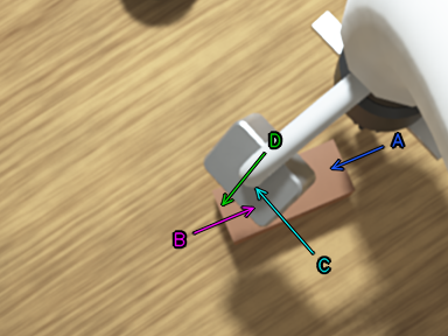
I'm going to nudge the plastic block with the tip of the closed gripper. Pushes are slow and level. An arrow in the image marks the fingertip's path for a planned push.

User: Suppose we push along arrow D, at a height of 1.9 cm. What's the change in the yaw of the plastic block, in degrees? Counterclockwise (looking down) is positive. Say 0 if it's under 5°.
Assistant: 14

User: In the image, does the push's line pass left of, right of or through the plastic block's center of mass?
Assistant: Left of it

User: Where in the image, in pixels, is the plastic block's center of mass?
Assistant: [282, 193]

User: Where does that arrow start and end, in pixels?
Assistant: From [264, 153] to [222, 204]
